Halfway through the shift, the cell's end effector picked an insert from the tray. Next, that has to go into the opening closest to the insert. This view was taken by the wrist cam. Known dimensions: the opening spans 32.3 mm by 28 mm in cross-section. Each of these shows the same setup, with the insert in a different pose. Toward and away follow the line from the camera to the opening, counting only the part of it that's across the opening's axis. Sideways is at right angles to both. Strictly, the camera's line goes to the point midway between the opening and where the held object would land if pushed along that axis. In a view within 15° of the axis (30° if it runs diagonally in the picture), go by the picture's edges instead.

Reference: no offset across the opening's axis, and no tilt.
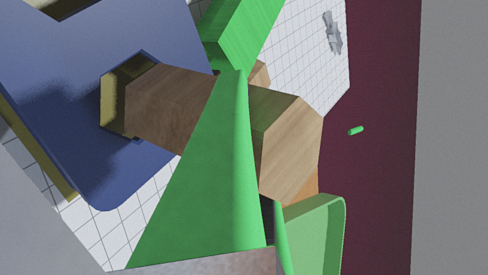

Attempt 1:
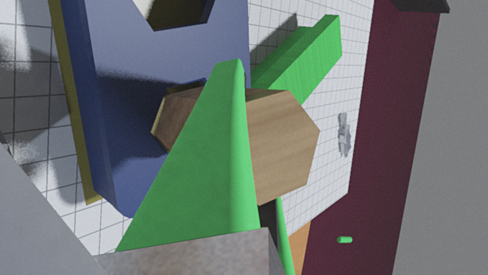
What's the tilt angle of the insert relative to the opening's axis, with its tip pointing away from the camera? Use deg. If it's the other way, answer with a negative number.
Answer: 20

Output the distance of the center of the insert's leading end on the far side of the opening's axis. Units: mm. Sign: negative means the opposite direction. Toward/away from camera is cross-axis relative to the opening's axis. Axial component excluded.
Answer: -4.4
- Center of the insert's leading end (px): (192, 123)
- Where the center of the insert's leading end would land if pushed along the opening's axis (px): (180, 118)

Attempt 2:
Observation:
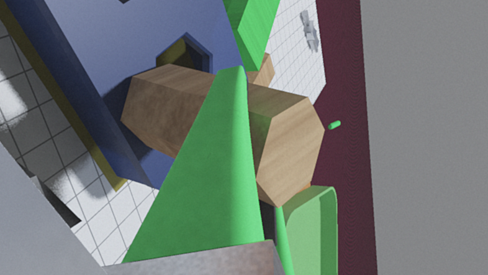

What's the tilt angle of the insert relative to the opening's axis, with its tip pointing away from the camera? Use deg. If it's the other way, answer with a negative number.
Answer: 7

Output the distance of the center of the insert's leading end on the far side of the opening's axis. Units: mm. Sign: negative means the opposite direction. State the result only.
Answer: -14.7

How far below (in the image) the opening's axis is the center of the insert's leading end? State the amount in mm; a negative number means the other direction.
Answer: 10.0
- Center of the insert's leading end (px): (158, 104)
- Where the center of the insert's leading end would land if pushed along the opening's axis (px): (153, 103)
